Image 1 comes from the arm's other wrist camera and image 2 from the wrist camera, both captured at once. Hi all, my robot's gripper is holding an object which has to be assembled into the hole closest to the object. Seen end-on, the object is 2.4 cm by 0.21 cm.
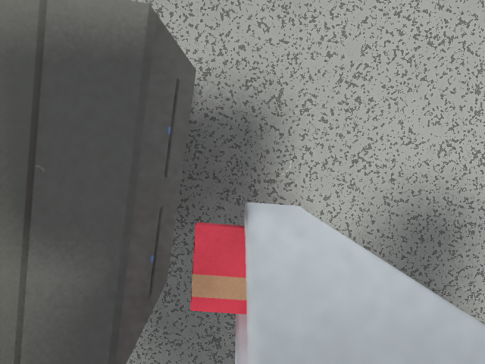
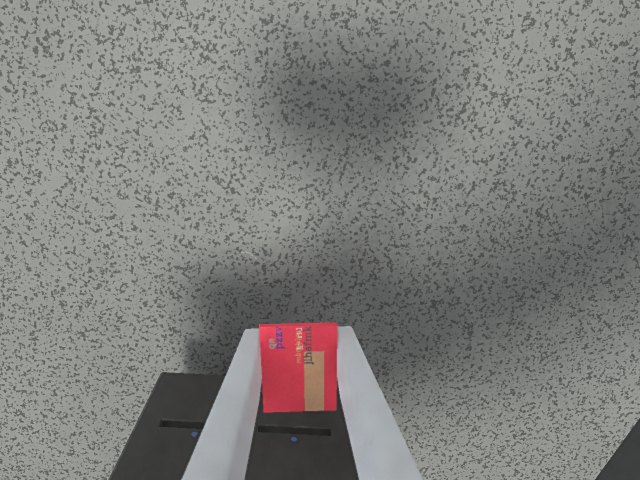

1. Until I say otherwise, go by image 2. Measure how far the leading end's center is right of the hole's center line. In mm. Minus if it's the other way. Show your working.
Leading end at x=300, y=409, hole at x=294, y=429
Gap along the axis ≈ 10.8 mm
Pushed straight in, it lands at x=298, y=435
Its miss has a component of 4.2 px right
Scale that way ≈ 2.92 px/mm
Offset = 4.2 / 2.92 = 1.4 mm
Answer: 1.4
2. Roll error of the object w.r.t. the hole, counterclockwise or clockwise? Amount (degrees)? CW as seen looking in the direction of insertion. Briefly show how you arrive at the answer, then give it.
Across its leading end, its midline runs from x=263, y=410 to x=336, y=408
Matched to the hole, that would run from x=264, y=410 to x=336, y=409
So it's rolled about 2° counterclockwise
Answer: Counterclockwise, 2°
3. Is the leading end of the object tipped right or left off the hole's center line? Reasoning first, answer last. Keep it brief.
Leading end at x=300, y=409
30 mm back along its center line: x=298, y=330
If it were straight, that would be at x=306, y=331
The difference has a component of 8.0 px left
At about 3.23 px/mm, that's 8.0 / 3.23 = 2.5 mm
Its tail end leans asin(2.5 / 30) = 5° that way, so its leading end points right
Answer: Right
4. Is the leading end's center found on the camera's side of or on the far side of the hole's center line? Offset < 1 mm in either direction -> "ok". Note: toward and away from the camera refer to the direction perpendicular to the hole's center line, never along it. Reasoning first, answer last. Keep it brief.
Image 2: leading end at x=300, y=409, hole at x=294, y=429
Image 1: leading end at x=193, y=266, hole at x=155, y=252
Let g be the gap along the axis, d the offset away from image 2's camera, and s the offset to the right in image 2
s ≈ 1.4 mm
In image 2 it looks 6.3 mm out along the axis: 0.73 g + 0.68 d = 6.3
In image 1 it looks 10.3 mm out along the axis: 0.98 g + 0.17 d + 0.06 s = 10.3
Solving: g = 10.8 mm, d = -2.4 mm
Answer: Camera's side
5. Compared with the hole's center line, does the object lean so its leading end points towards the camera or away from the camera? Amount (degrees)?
Towards, 1°
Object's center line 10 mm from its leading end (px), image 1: x=230, y=269
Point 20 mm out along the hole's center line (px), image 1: x=228, y=264
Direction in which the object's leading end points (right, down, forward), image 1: [-1.00, -0.07, -0.01]
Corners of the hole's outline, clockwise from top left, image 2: x=258, y=424, x=330, y=428, x=330, y=435, x=257, y=431
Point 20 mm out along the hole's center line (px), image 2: x=298, y=381
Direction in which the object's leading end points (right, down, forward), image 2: [0.01, 0.94, 0.33]
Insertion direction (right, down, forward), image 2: [-0.07, 0.94, 0.35]
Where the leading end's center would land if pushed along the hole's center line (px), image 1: x=152, y=260
